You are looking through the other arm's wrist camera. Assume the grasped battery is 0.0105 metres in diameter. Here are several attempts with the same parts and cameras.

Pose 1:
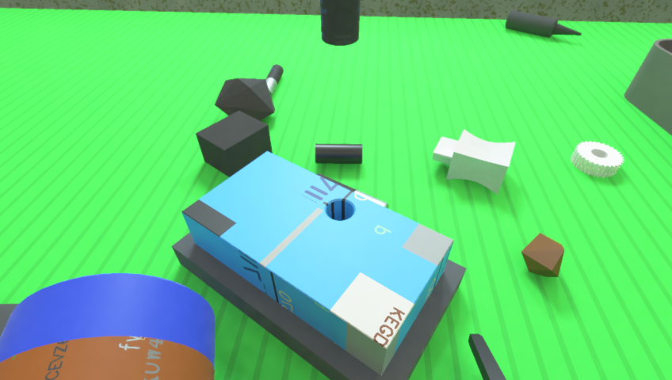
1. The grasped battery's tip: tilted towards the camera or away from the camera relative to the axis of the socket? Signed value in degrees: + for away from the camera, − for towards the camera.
0.0
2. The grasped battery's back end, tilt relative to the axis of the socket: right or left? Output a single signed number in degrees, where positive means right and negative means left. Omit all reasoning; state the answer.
0.0
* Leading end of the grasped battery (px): (340,39)
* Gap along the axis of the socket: 68.2 mm

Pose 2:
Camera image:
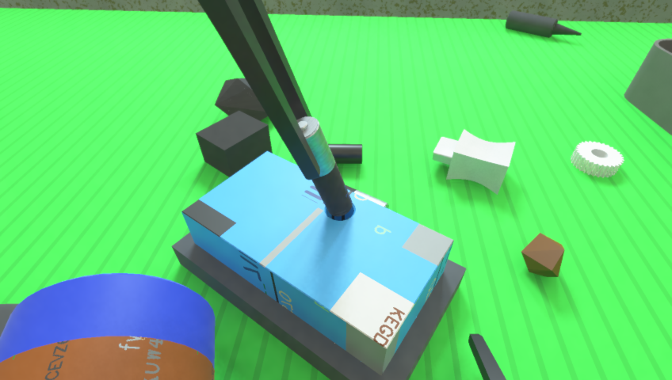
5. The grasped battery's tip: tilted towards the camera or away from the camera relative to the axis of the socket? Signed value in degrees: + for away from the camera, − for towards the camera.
9.3
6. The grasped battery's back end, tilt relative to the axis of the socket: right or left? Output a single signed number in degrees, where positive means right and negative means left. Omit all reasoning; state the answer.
-15.4
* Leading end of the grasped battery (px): (340,205)
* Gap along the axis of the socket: 1.9 mm

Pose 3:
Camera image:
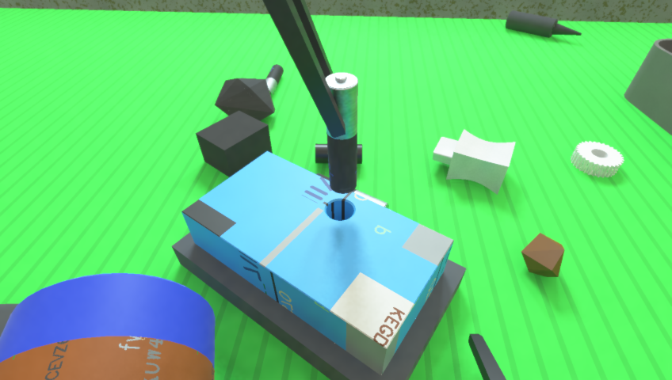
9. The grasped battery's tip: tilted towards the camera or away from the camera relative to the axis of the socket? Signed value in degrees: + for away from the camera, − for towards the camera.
1.6
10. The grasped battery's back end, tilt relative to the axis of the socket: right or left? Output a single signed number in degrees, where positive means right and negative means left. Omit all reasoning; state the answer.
-1.3
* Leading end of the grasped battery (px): (343,185)
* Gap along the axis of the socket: 12.1 mm

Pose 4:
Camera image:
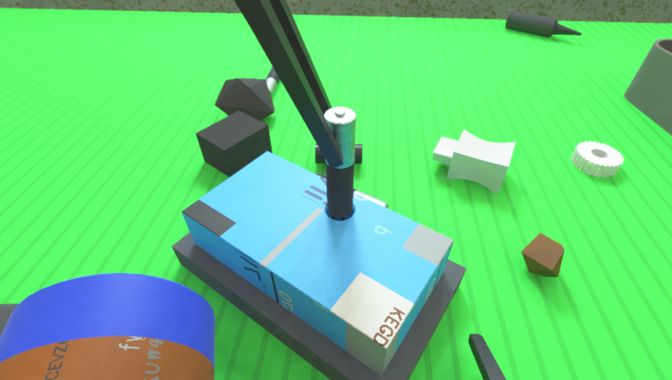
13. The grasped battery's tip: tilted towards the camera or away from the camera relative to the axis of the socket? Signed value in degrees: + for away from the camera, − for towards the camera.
0.0
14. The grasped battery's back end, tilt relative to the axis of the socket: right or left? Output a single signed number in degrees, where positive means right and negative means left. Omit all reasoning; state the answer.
0.0
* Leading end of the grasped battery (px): (339,208)
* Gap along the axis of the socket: 0.2 mm

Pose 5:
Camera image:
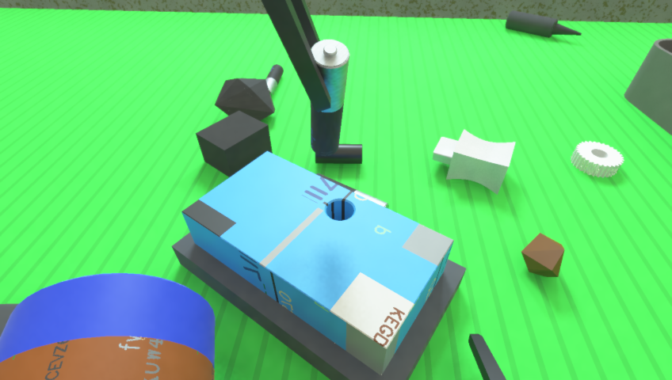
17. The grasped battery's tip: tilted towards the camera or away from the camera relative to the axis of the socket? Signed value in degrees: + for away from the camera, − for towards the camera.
21.1
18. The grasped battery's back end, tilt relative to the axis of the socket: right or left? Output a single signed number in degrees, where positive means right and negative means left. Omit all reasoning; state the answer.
3.4
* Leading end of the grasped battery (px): (324,144)
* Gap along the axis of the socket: 27.0 mm

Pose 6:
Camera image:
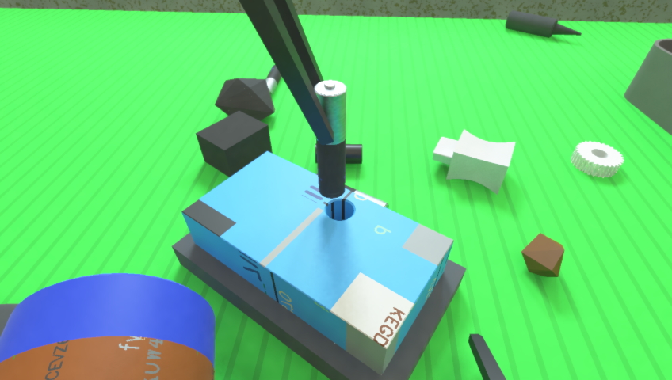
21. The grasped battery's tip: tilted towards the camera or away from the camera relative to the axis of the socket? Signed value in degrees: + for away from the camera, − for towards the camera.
0.0
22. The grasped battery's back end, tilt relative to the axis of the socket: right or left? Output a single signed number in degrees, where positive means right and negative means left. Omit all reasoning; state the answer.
0.0
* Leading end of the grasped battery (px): (331,190)
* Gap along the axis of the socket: 8.6 mm

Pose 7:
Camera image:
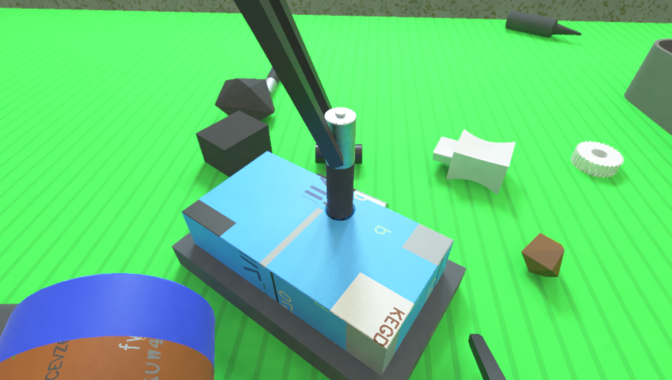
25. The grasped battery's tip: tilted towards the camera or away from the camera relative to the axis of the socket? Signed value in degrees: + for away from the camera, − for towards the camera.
0.0
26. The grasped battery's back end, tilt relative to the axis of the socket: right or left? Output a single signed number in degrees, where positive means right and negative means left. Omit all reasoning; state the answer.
0.1
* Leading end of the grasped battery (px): (339,209)
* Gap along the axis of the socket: 0.2 mm

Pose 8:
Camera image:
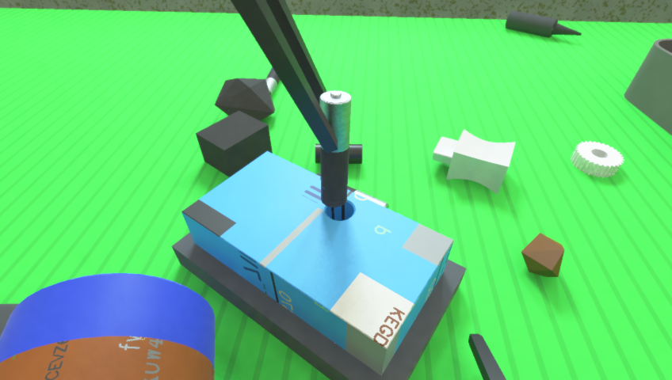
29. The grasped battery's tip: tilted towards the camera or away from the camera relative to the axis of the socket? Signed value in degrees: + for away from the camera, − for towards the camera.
-5.0
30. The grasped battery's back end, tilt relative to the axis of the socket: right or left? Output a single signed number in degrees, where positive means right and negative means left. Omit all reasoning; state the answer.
1.4
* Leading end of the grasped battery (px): (333,199)
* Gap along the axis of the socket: 3.9 mm
